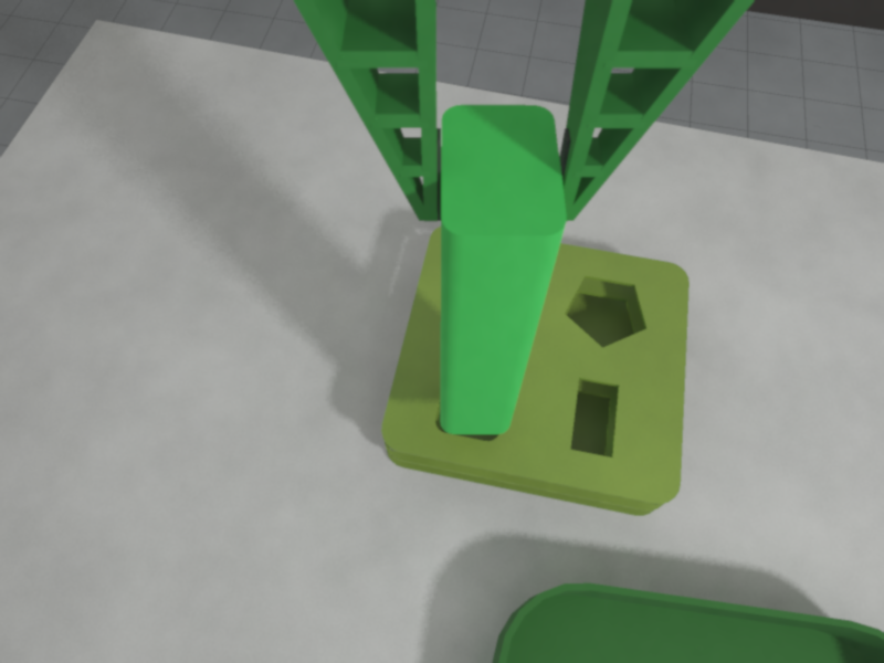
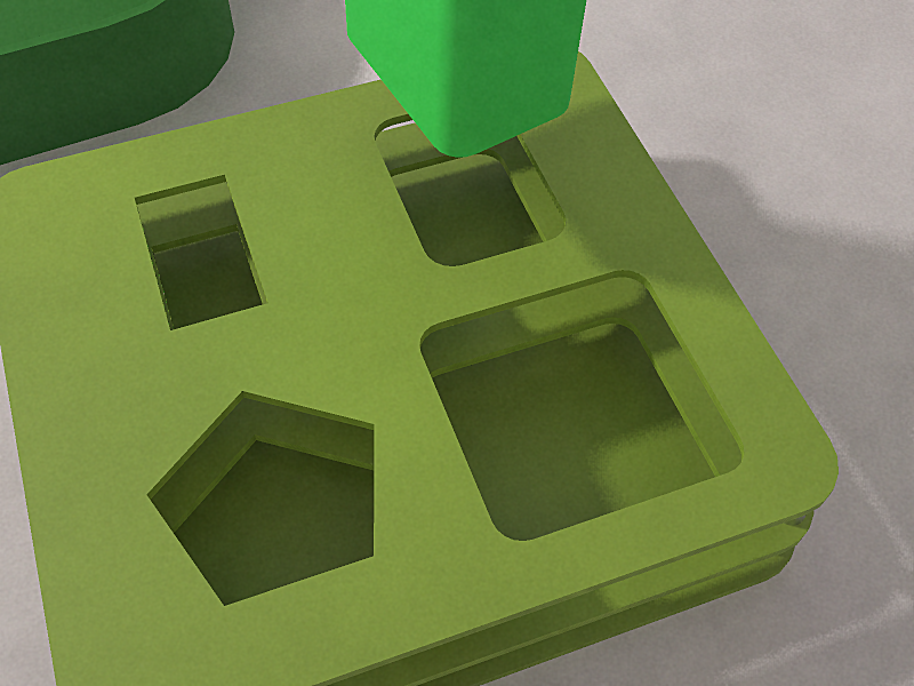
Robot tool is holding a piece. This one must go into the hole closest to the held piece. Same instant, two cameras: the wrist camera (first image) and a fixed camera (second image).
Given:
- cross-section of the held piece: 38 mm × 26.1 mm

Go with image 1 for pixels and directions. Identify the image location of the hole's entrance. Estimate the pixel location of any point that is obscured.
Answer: x=473, y=392

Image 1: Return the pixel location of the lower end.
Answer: x=474, y=386

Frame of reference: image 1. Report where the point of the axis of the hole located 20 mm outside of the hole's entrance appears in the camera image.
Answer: x=476, y=374

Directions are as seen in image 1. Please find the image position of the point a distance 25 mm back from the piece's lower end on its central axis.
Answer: x=478, y=357

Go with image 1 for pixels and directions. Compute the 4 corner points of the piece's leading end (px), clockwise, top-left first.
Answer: x=440, y=342, x=506, y=342, x=511, y=434, x=440, y=434

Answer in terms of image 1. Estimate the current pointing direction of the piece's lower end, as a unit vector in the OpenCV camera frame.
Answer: [0.00, 0.48, 0.88]

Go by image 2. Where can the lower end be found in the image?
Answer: x=456, y=64

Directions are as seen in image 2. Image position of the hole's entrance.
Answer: x=467, y=176

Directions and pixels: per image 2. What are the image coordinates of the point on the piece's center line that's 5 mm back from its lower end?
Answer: x=457, y=42

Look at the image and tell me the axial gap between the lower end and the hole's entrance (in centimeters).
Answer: 2.2

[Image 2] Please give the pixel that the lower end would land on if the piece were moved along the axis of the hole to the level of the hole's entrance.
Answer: x=455, y=155

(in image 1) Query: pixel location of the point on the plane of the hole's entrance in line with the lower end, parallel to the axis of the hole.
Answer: x=471, y=406

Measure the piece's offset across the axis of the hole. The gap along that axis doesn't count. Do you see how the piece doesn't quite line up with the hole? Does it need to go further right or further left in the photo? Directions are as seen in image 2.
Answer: It needs to go further right.

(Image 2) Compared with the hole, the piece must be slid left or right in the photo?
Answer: Right

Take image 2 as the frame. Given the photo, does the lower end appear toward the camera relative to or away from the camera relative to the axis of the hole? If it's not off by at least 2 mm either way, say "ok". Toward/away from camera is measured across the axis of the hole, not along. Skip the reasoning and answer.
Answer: Away

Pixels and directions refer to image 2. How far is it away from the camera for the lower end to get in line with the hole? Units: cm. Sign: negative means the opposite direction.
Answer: -0.5

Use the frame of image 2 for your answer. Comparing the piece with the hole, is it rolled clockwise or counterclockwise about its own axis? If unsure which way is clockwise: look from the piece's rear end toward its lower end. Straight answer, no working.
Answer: Counterclockwise

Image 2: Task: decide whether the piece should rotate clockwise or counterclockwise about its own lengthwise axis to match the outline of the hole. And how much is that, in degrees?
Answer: 12 degrees clockwise

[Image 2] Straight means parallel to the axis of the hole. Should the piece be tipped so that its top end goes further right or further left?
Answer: left

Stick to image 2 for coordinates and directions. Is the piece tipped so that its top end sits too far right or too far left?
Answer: right

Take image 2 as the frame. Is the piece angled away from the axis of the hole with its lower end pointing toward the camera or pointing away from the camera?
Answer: Away

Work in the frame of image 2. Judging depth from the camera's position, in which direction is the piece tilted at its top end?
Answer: Toward the camera's position

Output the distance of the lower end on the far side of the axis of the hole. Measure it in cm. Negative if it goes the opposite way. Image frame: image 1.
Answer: -0.6

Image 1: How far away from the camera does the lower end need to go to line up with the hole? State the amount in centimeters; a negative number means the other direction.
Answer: 0.6
